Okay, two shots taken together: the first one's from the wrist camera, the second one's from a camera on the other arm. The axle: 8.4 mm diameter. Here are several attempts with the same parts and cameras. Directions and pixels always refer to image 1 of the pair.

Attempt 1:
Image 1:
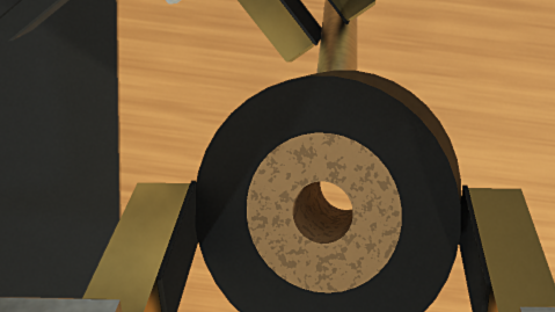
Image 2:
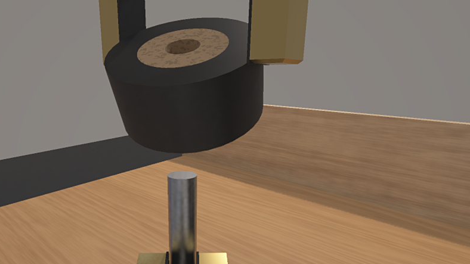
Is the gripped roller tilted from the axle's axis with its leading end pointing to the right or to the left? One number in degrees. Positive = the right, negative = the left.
10
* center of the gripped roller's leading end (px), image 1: [345, 183]
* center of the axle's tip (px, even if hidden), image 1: [335, 95]
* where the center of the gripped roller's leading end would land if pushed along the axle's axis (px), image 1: [346, 128]
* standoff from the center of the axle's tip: 17 mm

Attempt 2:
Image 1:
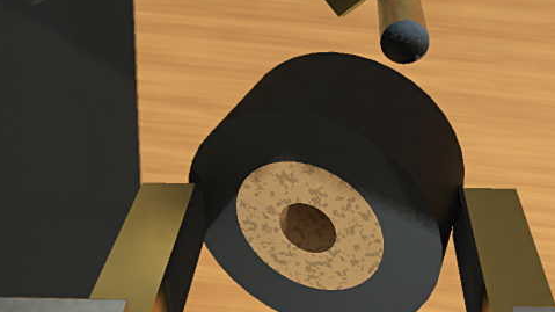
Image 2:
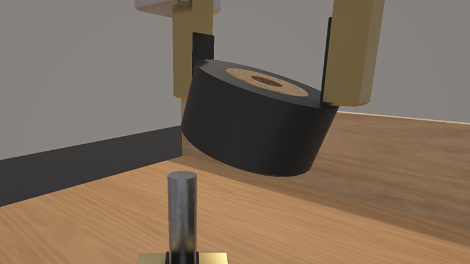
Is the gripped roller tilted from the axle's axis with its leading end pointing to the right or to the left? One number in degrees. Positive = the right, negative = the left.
18
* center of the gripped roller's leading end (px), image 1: [349, 154]
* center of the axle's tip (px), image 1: [404, 42]
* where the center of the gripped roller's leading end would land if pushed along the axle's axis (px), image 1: [349, 130]
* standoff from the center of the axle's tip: 7 mm

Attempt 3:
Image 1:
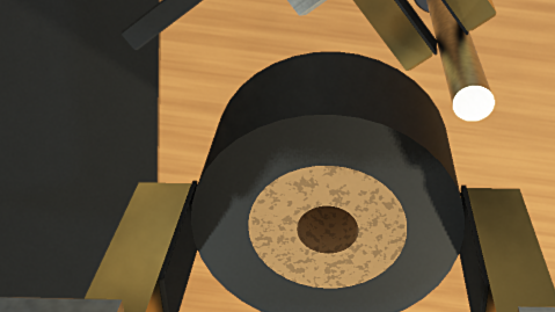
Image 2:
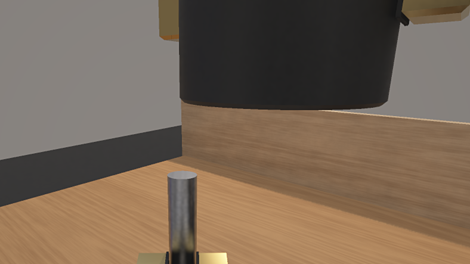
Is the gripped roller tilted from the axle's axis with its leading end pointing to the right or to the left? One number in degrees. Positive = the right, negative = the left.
0
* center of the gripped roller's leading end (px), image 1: [332, 151]
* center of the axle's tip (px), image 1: [473, 103]
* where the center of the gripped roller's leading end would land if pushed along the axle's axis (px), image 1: [335, 87]
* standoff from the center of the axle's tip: 22 mm

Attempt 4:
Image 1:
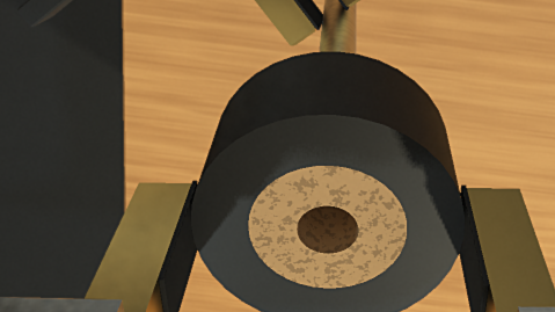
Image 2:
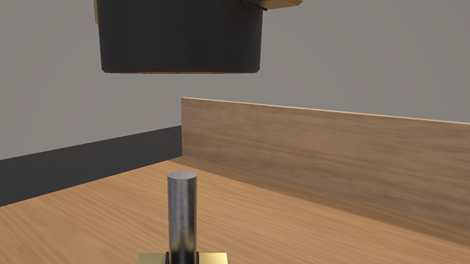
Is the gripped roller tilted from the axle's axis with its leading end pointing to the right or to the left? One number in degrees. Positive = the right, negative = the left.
0
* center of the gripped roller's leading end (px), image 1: [332, 151]
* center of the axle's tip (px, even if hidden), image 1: [336, 73]
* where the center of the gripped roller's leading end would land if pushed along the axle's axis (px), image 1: [336, 73]
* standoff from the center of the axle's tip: 27 mm

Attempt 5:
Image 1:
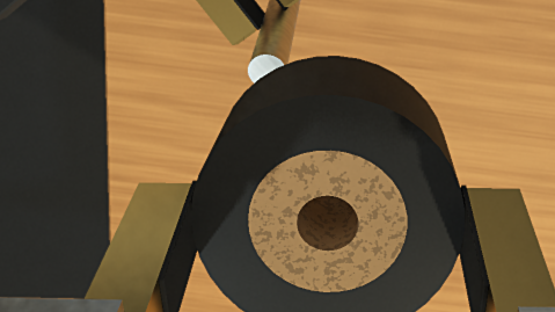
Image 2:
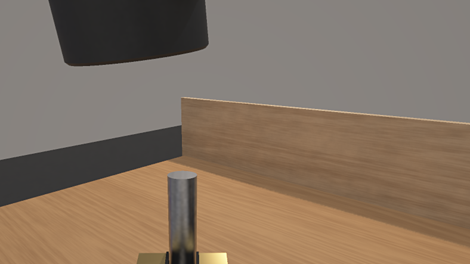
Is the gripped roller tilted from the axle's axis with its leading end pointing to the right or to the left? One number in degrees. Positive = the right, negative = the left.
2
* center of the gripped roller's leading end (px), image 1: [332, 163]
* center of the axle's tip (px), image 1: [267, 71]
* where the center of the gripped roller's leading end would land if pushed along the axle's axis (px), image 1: [337, 72]
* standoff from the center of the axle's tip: 32 mm

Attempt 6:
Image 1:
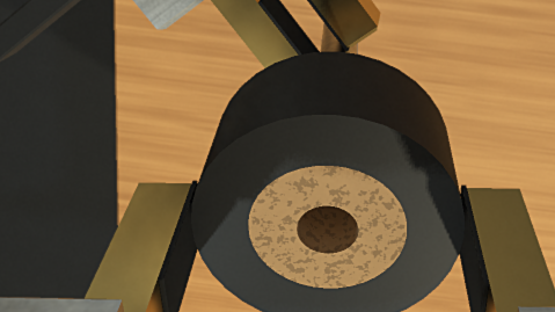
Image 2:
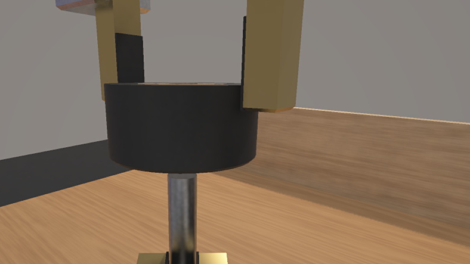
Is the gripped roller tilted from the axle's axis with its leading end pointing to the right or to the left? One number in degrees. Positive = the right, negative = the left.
0
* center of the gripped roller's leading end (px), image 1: [332, 151]
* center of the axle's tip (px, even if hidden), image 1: [334, 131]
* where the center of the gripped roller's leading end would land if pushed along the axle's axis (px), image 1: [333, 132]
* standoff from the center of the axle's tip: 6 mm
